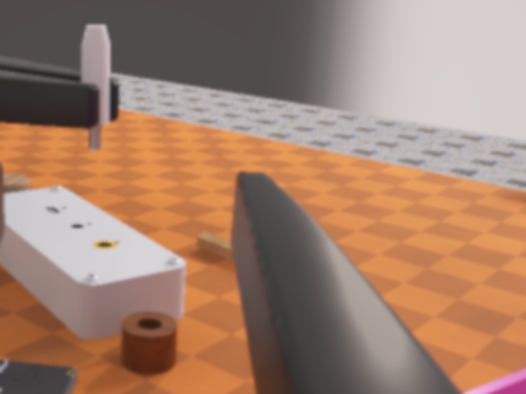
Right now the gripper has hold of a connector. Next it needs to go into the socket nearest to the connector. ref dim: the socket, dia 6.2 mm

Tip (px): (95, 149)
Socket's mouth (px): (104, 244)
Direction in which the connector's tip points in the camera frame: [-0.02, 0.95, 0.31]
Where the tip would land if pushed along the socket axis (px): (94, 242)

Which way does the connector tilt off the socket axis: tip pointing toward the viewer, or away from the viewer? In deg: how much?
0.1° away

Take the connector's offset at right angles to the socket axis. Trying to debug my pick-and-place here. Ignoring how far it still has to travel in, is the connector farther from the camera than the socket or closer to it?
Farther

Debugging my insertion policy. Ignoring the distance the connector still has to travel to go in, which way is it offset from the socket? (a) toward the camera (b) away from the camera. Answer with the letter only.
b
